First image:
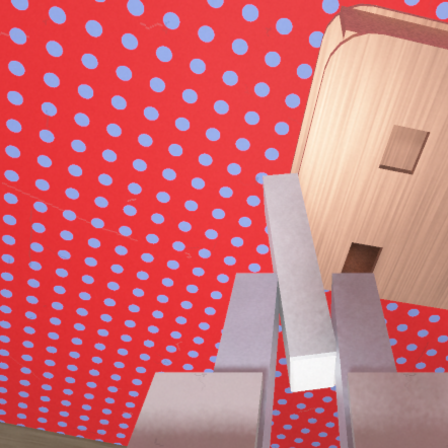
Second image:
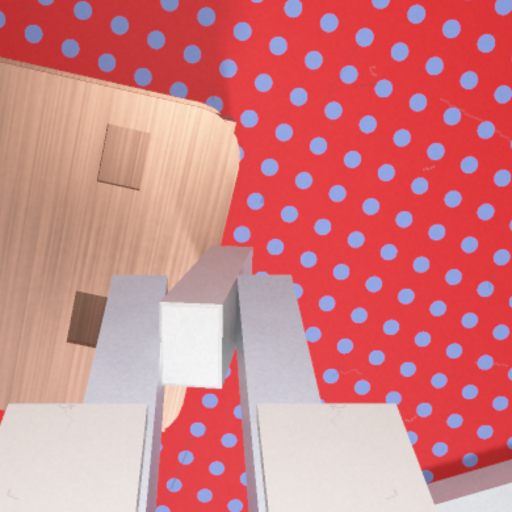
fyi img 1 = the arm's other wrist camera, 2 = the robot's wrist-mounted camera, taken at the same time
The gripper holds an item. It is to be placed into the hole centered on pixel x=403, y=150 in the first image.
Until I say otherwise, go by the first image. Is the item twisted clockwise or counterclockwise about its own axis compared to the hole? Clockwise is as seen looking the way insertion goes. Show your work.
Across its tip, its midline runs from (265, 193) to (295, 190)
Matched to the hole, that would run from (265, 190) to (295, 192)
So it's rolled about 13° counterclockwise
=> counterclockwise

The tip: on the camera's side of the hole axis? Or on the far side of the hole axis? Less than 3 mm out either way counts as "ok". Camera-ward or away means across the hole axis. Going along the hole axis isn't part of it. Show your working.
The first image: tip at (280, 191), hole at (403, 150)
The second image: tip at (231, 273), hole at (91, 321)
Let g be the gap along the axis, d the offset away from the first image's camera, and s the offset to the right in the first image
s ≈ -43.7 mm
In the first image it looks 0.7 mm out along the axis: 0.51 g + 0.84 d + 0.2 s = 0.7
In the second image it looks -28.2 mm out along the axis: 0.38 g - 0.79 d + 0.48 s = -28.2
Solving: g = 1.9 mm, d = 10.1 mm
=> far side

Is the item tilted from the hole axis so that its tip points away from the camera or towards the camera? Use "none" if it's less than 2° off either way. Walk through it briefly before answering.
If it were straight, the item would be seen about 34° from end-on
It's seen about 40° from end-on
Its tail end leans 40 - 34 = 6° away from the camera, so its tip points towards the camera
=> towards

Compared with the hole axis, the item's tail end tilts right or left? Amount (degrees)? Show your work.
Tip at (280, 191)
50 mm back along its center line: (300, 301)
If it were straight, that would be at (273, 290)
The difference has a component of 23.7 px right
At about 3.49 px/mm, that's 23.7 / 3.49 = 6.8 mm
Its tail end leans asin(6.8 / 50) = 8° that way, so its tip points left
=> right, 8°

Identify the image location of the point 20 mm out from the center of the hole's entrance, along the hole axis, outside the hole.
(413, 182)

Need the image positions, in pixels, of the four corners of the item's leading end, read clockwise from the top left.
(264, 176), (295, 173), (295, 206), (266, 209)

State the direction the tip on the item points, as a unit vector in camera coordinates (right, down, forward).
[-0.15, -0.70, 0.70]

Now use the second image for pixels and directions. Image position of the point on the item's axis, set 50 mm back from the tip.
(207, 315)

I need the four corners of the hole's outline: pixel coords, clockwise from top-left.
(76, 290), (117, 299), (106, 350), (66, 342)

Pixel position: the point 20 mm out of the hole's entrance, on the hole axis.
(80, 347)

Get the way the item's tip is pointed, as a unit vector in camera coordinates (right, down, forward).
[0.15, -0.13, 0.98]

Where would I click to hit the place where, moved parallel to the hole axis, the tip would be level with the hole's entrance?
(231, 271)

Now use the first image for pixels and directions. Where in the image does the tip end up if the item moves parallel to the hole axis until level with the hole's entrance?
(280, 189)

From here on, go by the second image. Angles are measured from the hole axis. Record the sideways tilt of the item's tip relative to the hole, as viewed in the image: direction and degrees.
Right, 10°
